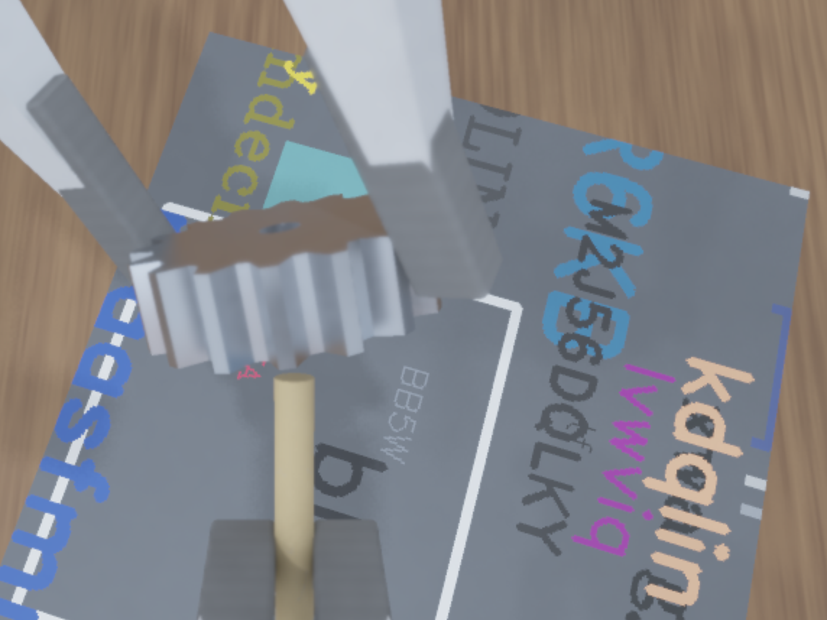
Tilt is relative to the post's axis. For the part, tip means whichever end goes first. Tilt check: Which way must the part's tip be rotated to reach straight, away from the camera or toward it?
The tip must be rotated 9.2° toward the camera.

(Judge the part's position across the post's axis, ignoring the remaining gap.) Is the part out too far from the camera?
Yes

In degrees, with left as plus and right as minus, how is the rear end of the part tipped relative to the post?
+9.8°

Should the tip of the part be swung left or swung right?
It should be swung left.

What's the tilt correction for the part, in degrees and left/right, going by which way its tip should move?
9.8° left
